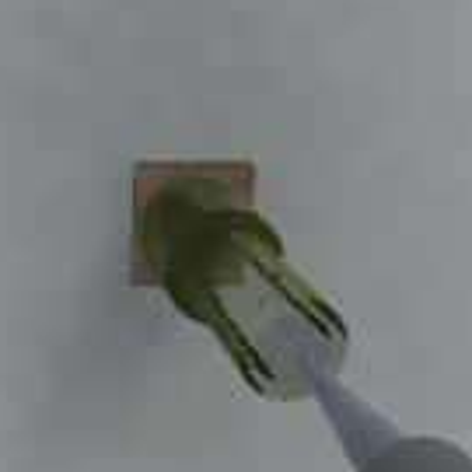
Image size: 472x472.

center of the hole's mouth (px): [293, 350]
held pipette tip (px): [304, 361]
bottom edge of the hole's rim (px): [288, 386]
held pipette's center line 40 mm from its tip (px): [378, 450]
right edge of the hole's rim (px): [331, 350]
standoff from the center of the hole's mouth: 10.8 mm
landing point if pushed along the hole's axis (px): [288, 342]
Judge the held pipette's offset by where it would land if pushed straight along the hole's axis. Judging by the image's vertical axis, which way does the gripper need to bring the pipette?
Down
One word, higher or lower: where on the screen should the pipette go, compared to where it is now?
lower
